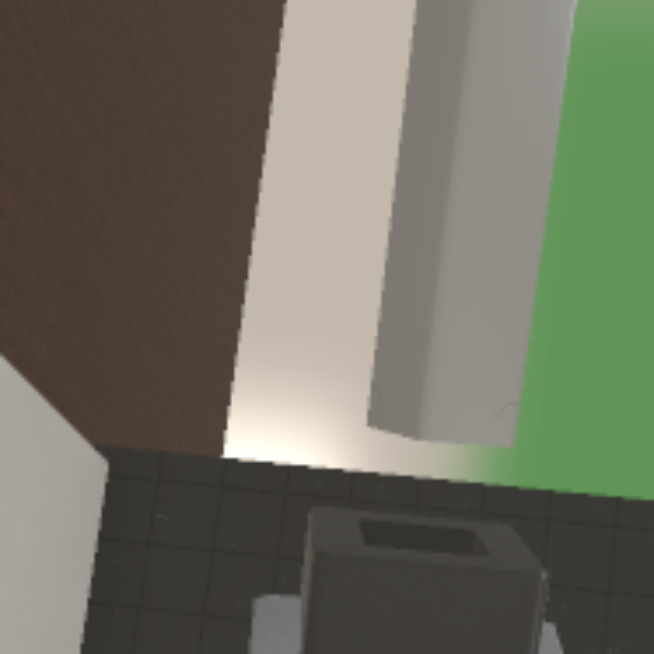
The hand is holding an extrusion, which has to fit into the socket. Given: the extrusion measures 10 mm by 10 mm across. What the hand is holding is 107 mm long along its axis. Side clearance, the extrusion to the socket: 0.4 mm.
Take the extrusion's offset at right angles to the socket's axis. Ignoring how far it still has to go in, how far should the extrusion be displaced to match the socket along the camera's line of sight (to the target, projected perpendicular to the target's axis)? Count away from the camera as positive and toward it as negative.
-4.2 mm
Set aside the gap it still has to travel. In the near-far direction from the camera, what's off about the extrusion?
It's too far from the camera.
